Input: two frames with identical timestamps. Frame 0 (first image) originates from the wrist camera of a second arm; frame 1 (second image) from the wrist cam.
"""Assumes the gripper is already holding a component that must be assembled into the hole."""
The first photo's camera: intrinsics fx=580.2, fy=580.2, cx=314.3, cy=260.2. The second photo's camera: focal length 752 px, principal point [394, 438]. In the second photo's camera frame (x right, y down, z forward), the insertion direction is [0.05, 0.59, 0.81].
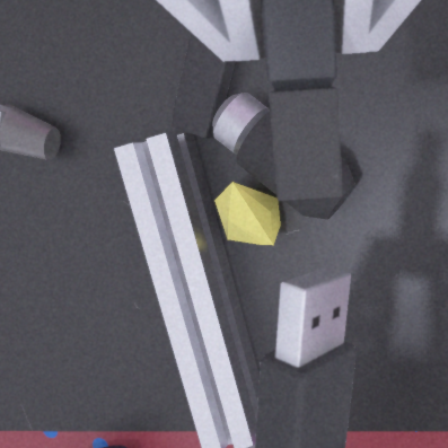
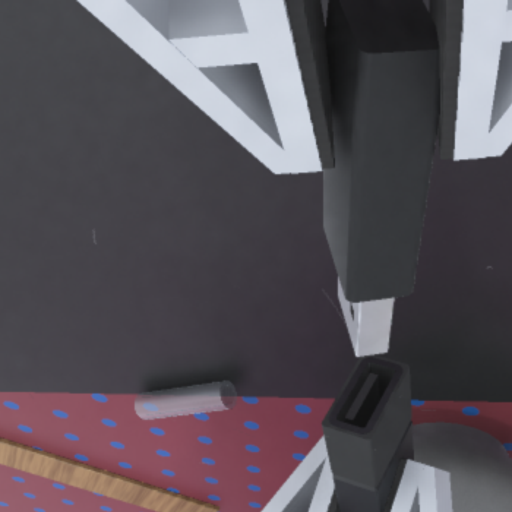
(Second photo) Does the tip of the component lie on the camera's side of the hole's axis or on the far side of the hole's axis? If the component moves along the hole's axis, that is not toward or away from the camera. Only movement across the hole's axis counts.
Far side
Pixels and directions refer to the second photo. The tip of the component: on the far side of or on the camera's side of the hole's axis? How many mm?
2 mm to the far side
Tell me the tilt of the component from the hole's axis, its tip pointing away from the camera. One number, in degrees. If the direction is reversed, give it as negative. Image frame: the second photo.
4
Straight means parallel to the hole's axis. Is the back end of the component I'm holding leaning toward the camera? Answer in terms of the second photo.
Yes.
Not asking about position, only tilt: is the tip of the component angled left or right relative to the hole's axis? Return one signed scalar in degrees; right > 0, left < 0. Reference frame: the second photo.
-7
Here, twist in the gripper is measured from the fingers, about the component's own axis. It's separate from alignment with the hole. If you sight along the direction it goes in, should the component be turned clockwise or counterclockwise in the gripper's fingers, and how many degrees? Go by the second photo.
Clockwise, 12 degrees
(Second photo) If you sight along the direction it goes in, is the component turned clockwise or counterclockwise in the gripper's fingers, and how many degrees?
Counterclockwise, 12 degrees
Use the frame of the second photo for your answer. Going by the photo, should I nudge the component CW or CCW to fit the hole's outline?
Nudge it 38° CW.
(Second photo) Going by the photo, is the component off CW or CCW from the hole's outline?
It's off 38° CCW.
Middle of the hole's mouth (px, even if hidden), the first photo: [309, 187]
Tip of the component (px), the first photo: [317, 277]
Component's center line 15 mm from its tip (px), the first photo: [309, 368]
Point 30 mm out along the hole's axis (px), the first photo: [322, 381]
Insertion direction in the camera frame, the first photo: [-0.06, -0.95, -0.30]
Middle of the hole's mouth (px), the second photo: [366, 394]
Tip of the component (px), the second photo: [362, 322]
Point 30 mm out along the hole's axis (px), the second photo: [347, 237]
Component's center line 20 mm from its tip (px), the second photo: [370, 209]
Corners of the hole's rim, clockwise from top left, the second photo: [368, 361], [396, 369], [364, 429], [334, 419]
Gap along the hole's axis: 14 mm
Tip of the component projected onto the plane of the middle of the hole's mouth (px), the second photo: [369, 385]
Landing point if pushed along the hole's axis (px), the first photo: [311, 185]
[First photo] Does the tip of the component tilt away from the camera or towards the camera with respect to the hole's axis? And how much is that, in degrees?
0°
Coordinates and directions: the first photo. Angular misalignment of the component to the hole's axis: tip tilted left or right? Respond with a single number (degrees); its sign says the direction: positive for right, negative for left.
8
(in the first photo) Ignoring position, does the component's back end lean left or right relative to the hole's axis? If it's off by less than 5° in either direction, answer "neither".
Left
